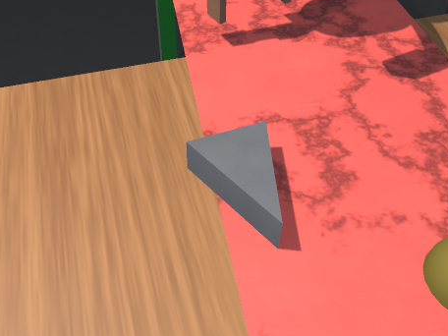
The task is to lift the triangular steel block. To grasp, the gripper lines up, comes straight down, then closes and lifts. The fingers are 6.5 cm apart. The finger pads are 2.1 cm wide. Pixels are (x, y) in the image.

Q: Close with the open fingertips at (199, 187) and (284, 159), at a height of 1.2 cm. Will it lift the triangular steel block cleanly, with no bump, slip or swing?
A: Yes
